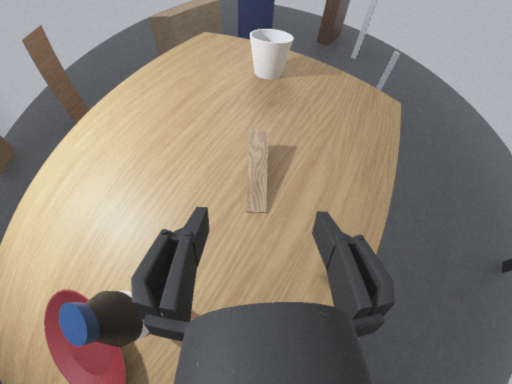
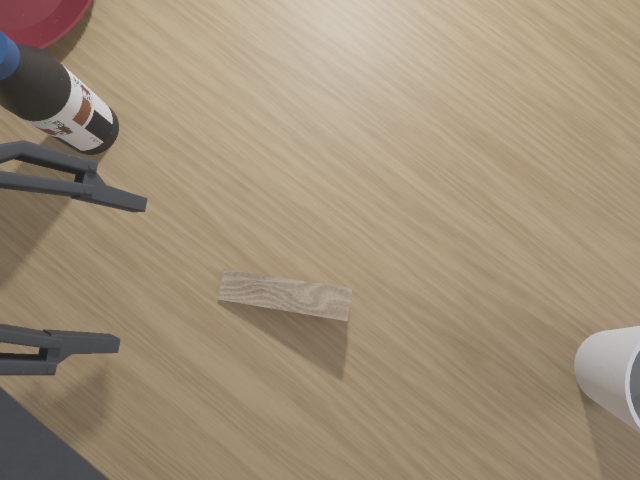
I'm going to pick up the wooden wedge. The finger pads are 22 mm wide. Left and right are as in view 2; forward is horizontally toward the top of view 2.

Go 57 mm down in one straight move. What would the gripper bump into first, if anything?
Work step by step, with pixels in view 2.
Path of the gripper's tip: (127, 273) to (154, 276)
Height above the table: 103 mm to 47 mm
Nothing is in the way.
Answer: Nothing
